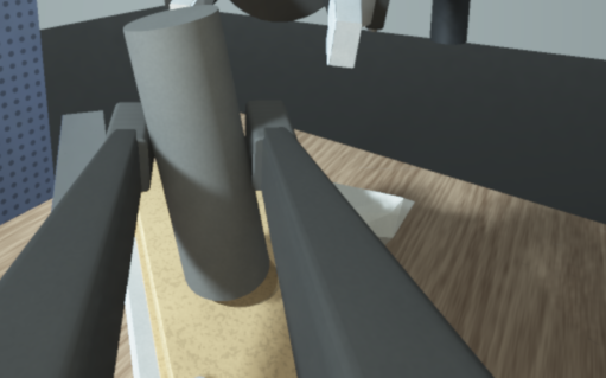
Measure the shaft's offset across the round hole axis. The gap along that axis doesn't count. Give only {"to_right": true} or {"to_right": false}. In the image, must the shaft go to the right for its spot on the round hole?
{"to_right": true}
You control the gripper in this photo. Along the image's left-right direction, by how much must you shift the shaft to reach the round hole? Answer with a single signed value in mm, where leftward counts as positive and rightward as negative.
-2.7 mm
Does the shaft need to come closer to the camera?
No.
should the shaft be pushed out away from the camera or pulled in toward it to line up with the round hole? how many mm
pushed out away from the camera, 8.0 mm
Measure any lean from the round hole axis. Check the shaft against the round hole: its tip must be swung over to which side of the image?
Left
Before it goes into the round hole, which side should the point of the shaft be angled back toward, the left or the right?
It should be angled back toward the left.
